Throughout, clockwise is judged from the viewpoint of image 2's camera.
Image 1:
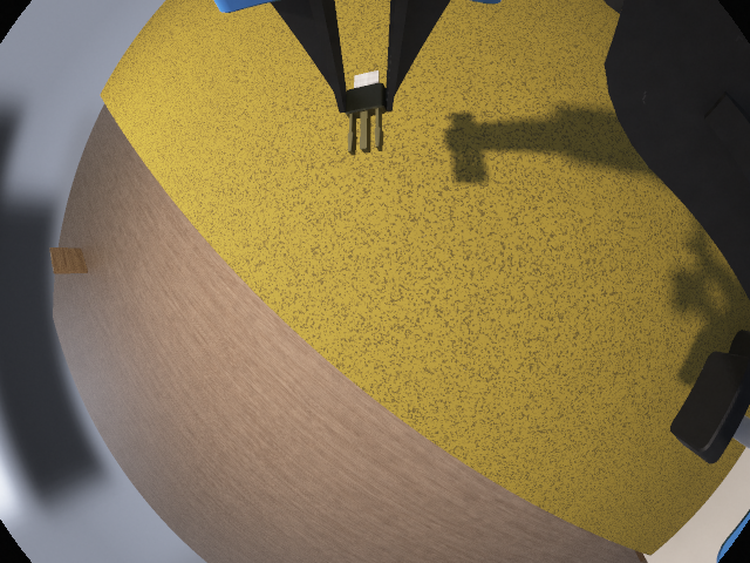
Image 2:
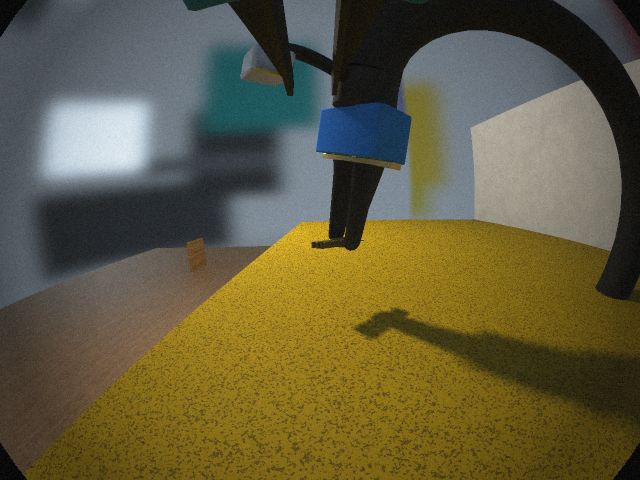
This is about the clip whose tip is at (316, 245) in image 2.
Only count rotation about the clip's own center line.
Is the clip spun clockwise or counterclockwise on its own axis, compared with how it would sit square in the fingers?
Counterclockwise
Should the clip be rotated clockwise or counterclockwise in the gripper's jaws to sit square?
Clockwise
